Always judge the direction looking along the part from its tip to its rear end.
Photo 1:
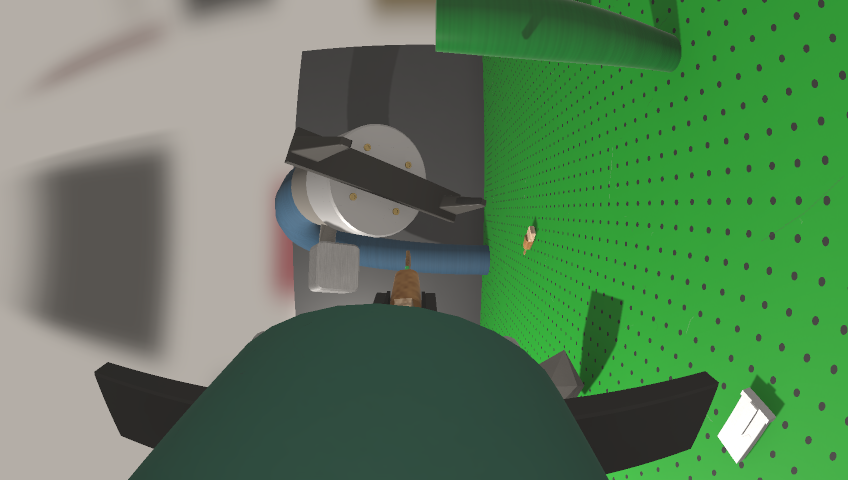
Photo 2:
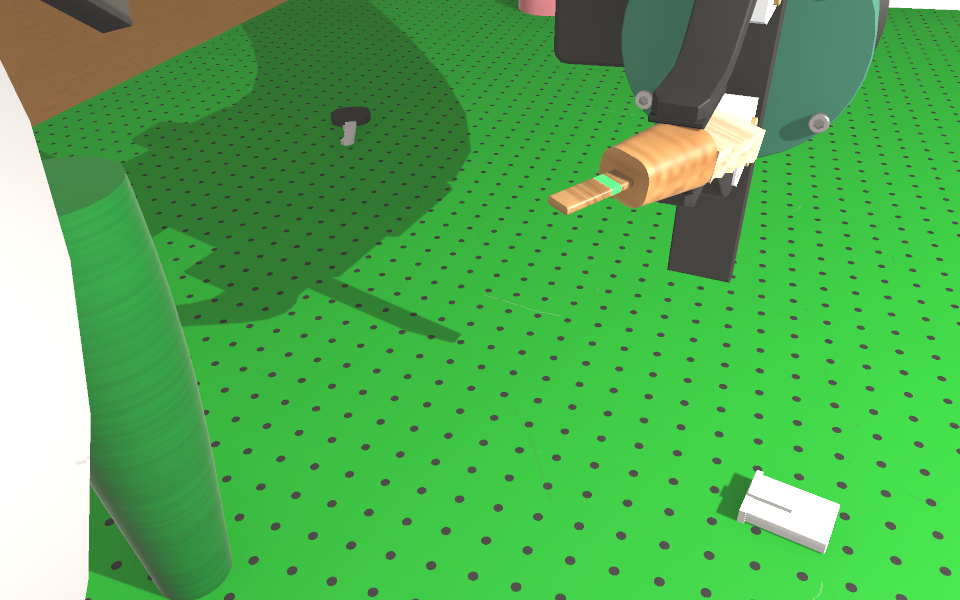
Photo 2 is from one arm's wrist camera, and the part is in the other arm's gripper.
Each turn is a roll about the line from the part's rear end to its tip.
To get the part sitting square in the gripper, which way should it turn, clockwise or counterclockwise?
counterclockwise
